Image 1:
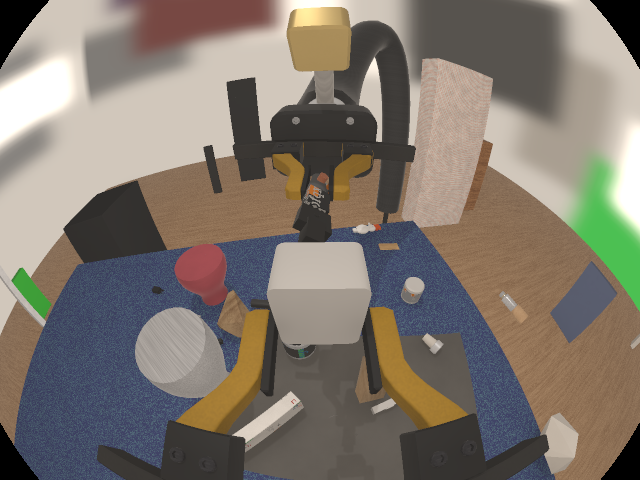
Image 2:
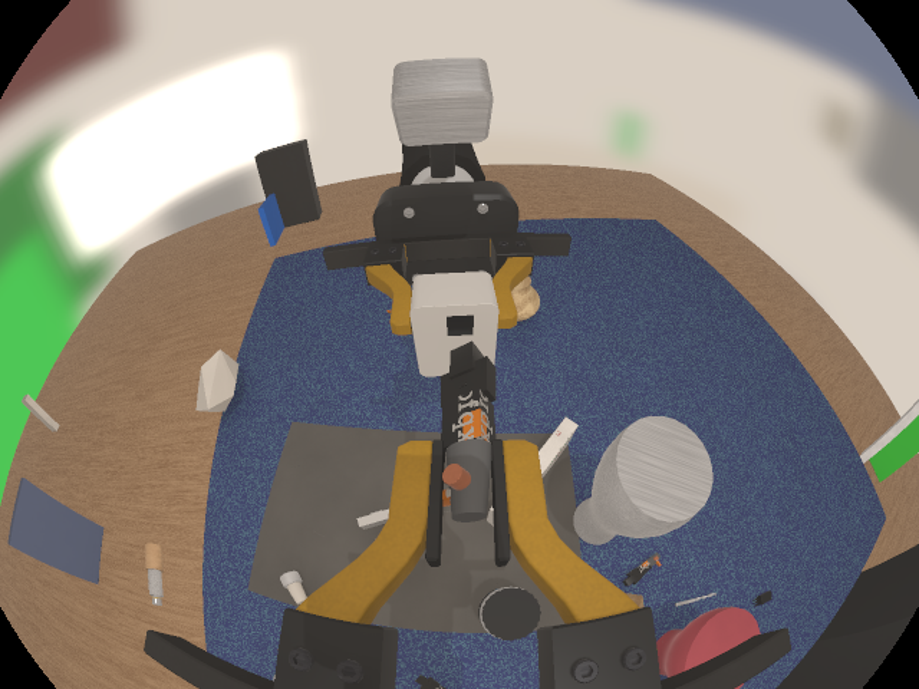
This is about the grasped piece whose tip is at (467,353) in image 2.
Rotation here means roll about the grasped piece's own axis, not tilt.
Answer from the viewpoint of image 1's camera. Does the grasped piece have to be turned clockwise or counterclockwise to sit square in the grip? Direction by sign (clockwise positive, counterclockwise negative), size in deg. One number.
-31
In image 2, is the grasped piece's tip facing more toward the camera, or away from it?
Away
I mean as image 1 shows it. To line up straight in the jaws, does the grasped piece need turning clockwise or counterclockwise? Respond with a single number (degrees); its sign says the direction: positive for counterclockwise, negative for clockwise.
31
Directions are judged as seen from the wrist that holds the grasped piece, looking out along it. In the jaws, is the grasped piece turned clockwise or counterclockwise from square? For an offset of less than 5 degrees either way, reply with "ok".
Counterclockwise
